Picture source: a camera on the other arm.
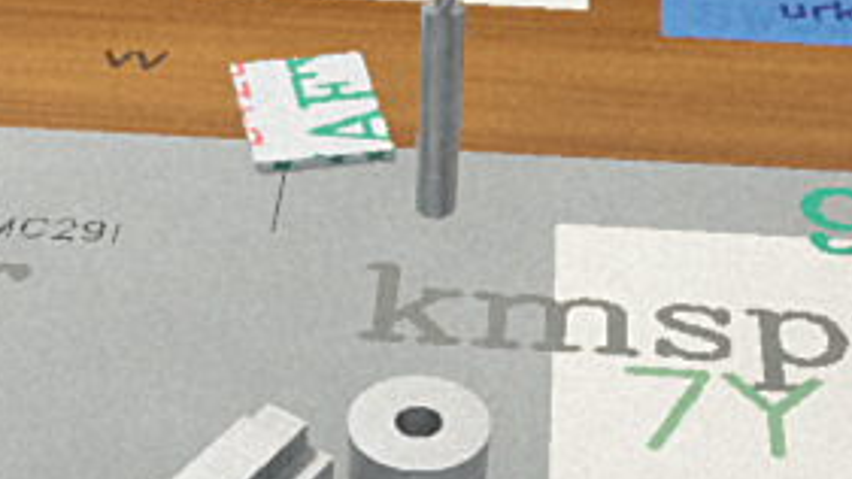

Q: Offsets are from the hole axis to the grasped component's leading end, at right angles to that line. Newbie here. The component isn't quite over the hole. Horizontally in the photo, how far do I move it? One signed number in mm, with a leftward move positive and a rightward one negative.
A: +1 mm

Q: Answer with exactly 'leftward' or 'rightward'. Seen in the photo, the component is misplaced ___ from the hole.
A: rightward

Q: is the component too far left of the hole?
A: no
